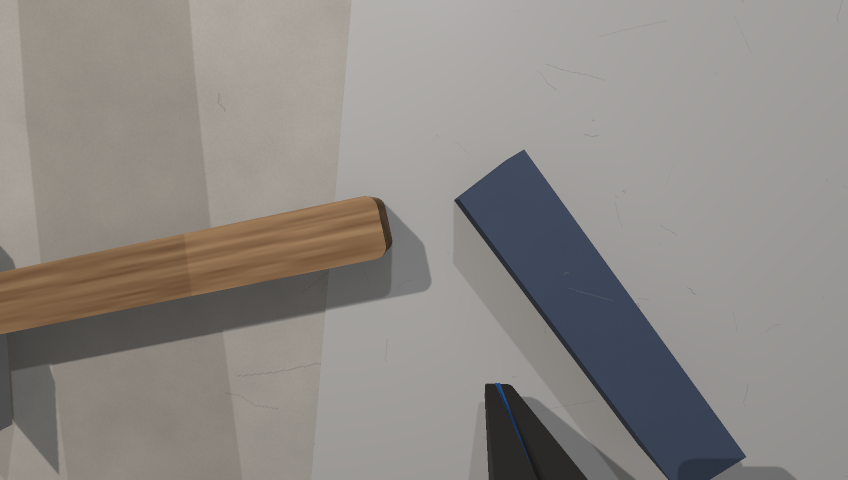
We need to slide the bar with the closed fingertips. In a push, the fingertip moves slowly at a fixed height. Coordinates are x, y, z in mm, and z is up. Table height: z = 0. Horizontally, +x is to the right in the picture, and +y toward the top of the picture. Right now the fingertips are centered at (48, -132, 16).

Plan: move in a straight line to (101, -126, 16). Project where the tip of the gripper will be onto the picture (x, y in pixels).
(635, 374)

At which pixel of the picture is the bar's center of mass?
(589, 319)

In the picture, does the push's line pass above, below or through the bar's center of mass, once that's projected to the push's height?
Below it

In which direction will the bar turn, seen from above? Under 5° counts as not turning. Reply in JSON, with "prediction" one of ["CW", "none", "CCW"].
{"prediction": "CCW"}
